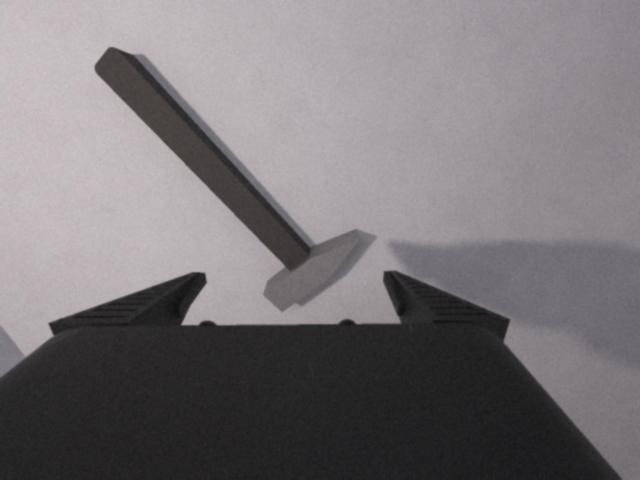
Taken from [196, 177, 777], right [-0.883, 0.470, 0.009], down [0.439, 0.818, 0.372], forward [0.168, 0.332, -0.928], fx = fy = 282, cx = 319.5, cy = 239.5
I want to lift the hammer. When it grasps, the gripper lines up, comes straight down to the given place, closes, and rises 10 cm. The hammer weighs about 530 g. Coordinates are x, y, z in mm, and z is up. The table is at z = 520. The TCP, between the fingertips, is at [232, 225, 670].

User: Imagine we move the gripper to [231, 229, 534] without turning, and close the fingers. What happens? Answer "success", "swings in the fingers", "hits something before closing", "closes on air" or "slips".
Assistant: hits something before closing
